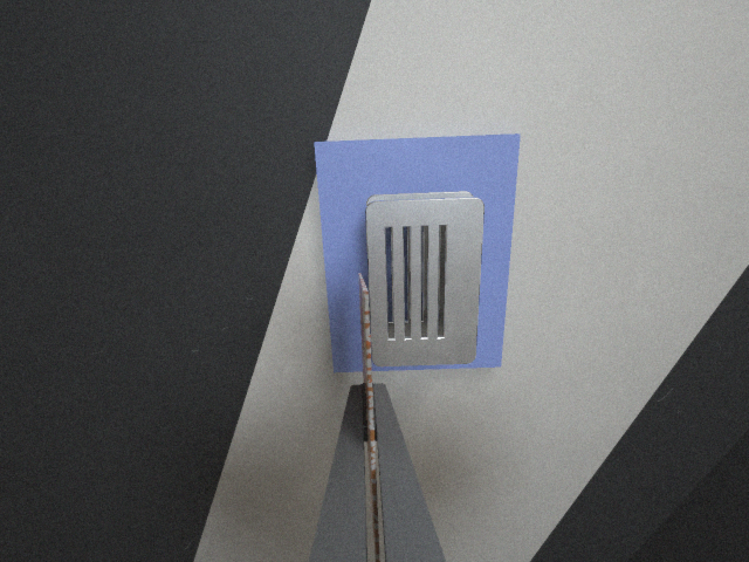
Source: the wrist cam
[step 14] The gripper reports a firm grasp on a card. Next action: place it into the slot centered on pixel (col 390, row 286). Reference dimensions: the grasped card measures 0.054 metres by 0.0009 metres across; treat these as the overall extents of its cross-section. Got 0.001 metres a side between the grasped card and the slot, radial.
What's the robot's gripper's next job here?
Swing the card's rear end 3° to the left and 17° further from the camera, pivoting on its tip. Move the card 12 mm to the right and 11 mm nearer to the camera. Then guide it straight in.
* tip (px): (362, 339)
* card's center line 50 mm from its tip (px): (366, 376)
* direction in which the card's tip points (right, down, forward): [-0.05, -0.06, 1.00]
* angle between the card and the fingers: 17°
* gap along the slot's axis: 31 mm
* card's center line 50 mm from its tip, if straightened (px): (357, 424)
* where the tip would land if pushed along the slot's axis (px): (364, 307)
